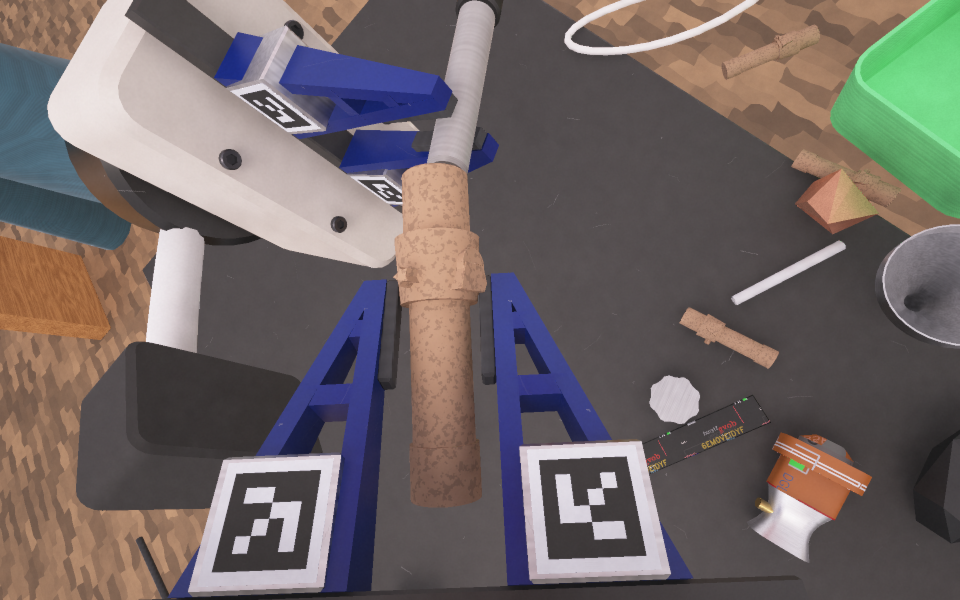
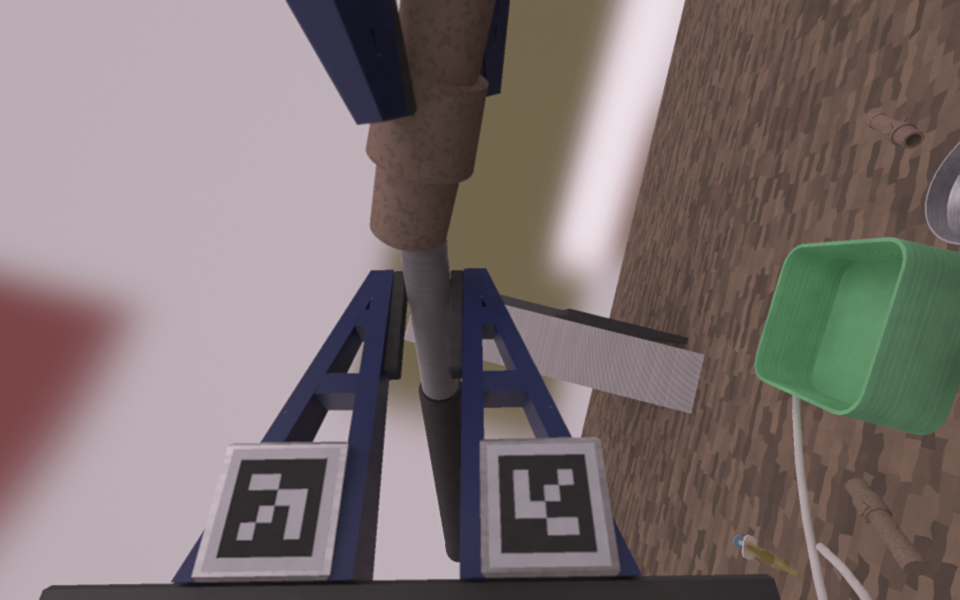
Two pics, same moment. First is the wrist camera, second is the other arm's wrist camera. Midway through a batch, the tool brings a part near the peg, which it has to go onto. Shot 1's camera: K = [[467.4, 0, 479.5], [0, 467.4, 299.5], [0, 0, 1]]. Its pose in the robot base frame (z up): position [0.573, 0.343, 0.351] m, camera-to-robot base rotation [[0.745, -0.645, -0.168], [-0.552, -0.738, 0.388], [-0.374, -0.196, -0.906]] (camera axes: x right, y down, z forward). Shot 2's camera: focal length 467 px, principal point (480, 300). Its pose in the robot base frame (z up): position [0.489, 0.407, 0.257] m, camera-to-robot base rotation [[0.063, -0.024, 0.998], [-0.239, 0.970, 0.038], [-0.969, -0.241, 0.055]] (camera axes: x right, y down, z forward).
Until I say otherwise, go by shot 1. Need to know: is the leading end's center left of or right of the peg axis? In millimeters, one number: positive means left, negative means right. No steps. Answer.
2.1
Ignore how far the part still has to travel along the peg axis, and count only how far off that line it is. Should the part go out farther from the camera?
Yes
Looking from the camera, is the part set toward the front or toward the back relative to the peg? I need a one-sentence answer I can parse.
It is set toward the front.
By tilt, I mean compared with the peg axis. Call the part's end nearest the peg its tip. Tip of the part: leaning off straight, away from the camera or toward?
Toward
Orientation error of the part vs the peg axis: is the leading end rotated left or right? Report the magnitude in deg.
Left, 13 deg
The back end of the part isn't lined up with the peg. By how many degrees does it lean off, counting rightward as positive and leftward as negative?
+13°
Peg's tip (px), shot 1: (446, 171)
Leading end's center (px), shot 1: (434, 176)
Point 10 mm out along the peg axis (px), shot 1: (438, 215)
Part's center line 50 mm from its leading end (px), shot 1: (444, 438)
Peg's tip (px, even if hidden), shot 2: (422, 238)
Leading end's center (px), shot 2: (408, 230)
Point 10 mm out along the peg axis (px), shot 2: (416, 186)
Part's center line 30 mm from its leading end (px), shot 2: (442, 32)
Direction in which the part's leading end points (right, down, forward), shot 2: [-0.24, 0.76, 0.61]
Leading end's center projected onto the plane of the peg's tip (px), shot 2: (410, 241)
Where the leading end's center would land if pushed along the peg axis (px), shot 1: (436, 166)
